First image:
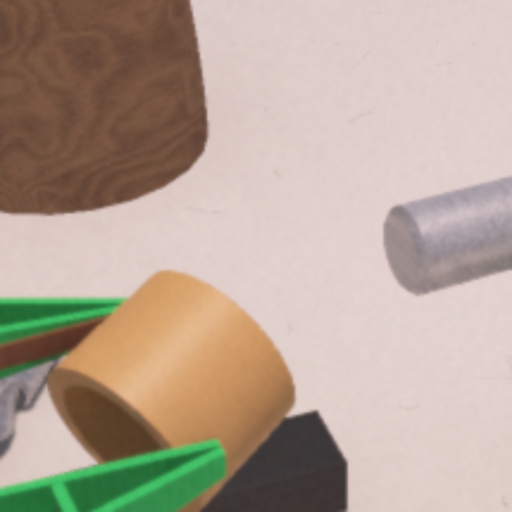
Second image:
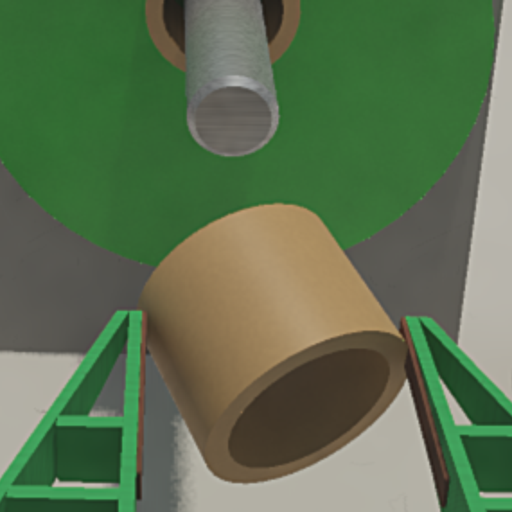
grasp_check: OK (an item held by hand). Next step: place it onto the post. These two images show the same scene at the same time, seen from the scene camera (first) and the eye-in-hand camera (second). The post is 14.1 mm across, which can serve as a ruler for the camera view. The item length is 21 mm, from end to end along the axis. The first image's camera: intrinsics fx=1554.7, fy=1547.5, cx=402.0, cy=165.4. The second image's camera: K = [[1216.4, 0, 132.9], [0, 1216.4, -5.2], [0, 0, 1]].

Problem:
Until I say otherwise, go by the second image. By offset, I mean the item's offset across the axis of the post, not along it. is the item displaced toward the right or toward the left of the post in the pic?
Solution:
toward the left

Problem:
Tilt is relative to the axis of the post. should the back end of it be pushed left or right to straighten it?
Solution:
left

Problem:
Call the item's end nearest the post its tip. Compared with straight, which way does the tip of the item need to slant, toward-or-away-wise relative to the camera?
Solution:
Away from the camera

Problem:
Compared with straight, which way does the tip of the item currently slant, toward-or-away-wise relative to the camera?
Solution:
Toward the camera

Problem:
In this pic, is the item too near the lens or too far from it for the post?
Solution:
Too far

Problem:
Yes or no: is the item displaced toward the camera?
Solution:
No

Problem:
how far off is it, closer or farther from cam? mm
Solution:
farther, 8.1 mm
